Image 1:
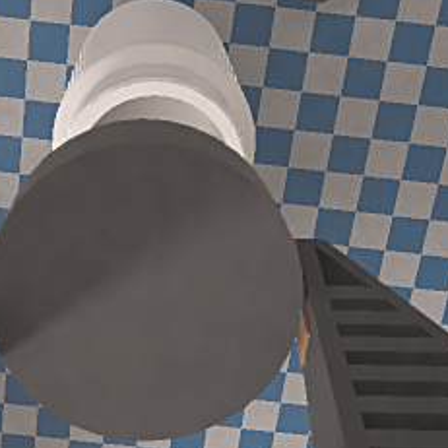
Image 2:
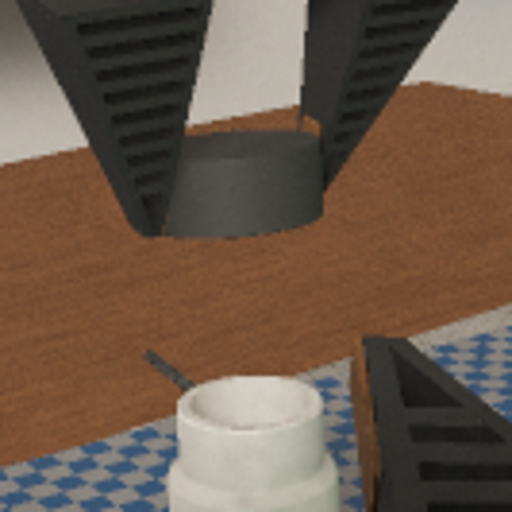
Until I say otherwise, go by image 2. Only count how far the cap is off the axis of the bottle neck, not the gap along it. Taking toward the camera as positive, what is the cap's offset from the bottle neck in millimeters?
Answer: 0.8 mm
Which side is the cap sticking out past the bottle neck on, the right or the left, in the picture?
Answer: left
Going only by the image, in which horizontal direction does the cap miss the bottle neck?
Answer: Leftward
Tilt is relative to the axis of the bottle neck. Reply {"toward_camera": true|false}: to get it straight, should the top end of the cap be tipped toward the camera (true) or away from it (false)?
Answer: {"toward_camera": true}
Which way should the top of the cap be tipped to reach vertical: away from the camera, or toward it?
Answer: toward
